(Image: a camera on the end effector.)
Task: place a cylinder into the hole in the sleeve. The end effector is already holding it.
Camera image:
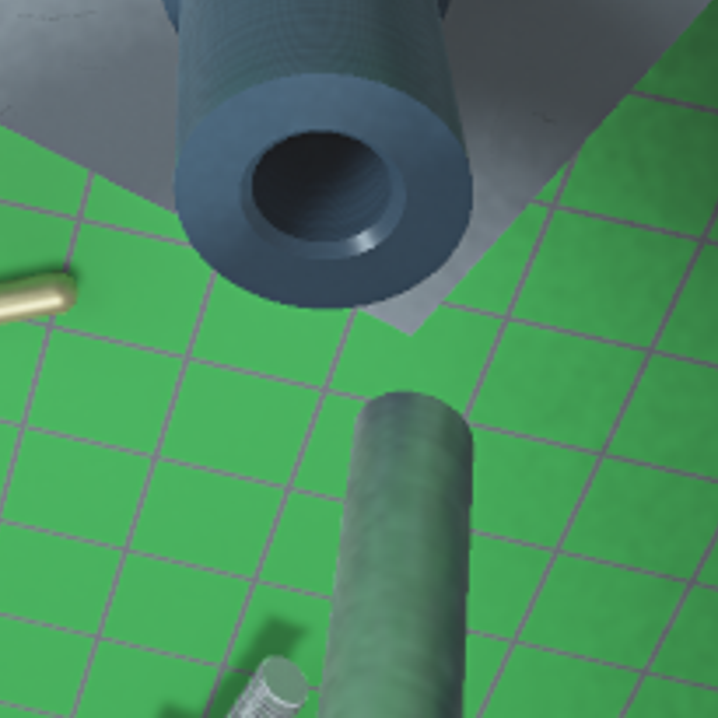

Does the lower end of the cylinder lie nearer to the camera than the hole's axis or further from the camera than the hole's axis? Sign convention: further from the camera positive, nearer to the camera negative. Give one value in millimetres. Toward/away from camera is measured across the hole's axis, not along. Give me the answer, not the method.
12.9
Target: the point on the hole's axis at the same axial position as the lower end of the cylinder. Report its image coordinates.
(329, 288)
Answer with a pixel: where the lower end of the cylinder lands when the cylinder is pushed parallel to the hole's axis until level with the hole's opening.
(401, 329)
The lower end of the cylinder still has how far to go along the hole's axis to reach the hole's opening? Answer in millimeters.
9.6 mm
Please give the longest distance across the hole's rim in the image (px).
141
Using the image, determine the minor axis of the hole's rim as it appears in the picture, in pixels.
111
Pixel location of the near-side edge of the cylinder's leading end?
(411, 393)
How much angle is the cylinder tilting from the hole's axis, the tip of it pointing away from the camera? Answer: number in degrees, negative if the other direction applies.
5
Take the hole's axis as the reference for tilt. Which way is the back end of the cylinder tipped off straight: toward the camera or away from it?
The back end is tipped toward the camera.
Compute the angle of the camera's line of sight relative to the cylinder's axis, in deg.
41
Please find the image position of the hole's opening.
(322, 195)
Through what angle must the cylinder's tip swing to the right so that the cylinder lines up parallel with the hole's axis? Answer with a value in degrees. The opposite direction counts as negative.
-8
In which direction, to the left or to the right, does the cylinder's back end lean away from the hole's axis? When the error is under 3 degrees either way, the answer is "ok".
Left
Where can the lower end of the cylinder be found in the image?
(414, 428)
